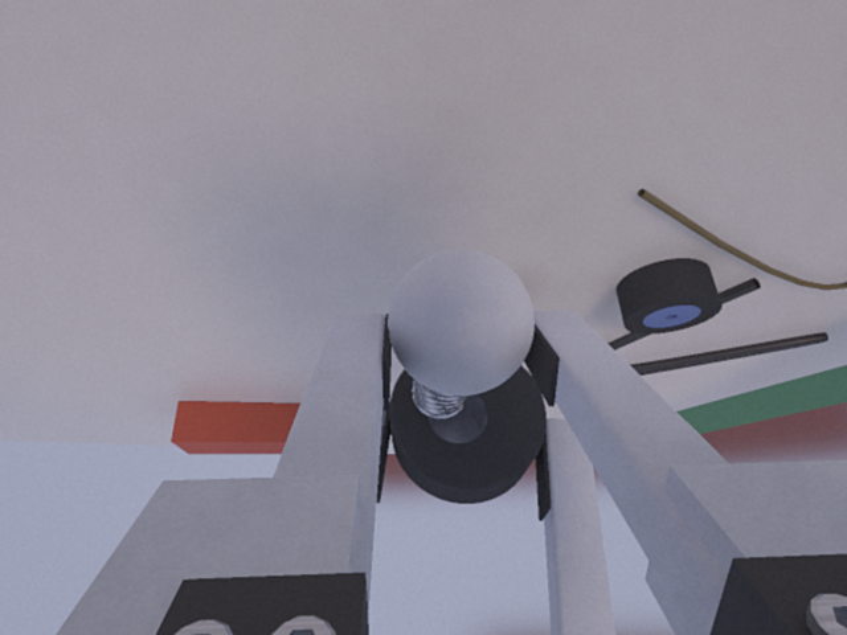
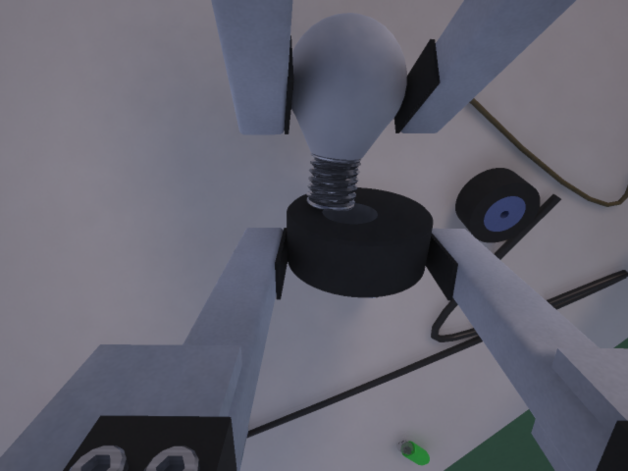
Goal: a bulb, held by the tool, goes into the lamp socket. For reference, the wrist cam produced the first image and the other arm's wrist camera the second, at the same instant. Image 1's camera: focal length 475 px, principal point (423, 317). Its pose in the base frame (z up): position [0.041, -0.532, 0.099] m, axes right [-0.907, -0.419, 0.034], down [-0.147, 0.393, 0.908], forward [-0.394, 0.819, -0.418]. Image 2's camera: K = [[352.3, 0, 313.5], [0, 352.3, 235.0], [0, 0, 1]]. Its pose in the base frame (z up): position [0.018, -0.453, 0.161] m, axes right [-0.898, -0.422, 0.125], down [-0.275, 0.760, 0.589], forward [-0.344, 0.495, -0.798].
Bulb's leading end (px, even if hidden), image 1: (438, 395)
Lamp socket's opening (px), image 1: (457, 414)
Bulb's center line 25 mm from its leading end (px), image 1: (451, 351)
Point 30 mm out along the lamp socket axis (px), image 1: (467, 367)
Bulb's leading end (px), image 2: (330, 203)
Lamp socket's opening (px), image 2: (349, 212)
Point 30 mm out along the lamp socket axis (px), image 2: (356, 117)
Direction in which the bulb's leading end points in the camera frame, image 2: [-0.10, 0.91, 0.39]
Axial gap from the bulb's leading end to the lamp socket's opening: 1.0 mm
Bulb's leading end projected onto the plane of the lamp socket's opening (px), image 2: (330, 206)
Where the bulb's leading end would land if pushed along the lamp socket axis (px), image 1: (438, 396)

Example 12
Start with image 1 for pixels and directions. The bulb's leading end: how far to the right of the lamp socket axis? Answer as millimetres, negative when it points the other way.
-6.8

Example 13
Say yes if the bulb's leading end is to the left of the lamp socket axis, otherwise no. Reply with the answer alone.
Yes

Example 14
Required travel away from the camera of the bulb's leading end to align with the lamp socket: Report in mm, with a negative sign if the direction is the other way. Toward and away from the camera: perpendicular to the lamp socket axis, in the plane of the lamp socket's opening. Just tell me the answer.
-4.7

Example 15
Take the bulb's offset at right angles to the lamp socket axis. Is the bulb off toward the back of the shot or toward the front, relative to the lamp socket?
Toward the back

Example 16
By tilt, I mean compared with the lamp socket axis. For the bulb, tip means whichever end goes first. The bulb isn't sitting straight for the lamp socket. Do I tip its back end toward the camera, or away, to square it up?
Toward

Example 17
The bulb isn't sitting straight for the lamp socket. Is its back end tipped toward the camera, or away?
Away

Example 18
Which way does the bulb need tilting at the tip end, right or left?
Right

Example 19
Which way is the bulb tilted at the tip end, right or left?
Left

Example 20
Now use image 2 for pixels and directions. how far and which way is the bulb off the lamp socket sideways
6.8 mm left

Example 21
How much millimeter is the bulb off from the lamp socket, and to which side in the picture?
6.8 mm to the left

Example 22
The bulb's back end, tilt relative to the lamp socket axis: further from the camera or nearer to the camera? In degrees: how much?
4° further

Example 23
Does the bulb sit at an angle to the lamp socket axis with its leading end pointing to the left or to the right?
Left

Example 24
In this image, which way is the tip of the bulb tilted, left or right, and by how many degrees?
Left, 5 degrees
